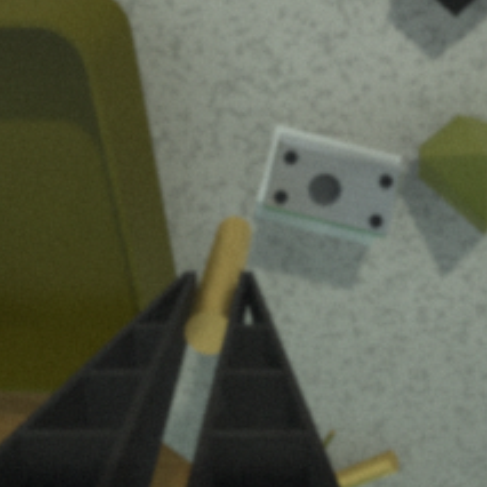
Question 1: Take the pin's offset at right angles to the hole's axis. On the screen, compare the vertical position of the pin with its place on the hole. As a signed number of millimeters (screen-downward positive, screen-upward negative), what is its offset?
+5.7 mm
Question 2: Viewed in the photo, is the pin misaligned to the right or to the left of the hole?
Left
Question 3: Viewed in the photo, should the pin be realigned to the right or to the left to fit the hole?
Right
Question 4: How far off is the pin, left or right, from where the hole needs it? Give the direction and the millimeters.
26.9 mm left
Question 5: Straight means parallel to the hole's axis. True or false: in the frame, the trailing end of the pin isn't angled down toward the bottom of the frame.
False
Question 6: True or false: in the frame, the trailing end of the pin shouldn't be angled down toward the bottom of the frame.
True
